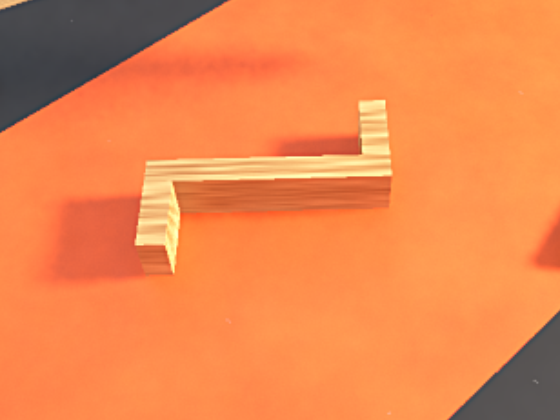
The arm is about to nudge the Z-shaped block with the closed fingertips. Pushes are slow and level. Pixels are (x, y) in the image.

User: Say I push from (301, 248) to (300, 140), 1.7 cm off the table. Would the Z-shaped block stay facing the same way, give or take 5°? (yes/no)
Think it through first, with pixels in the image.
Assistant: In the image, it goes mostly up.
The center of mass is at (269, 184).
The push's line passes right of the center of mass.
Pushing up, right of the center of mass, turns it counterclockwise.
Answer: no
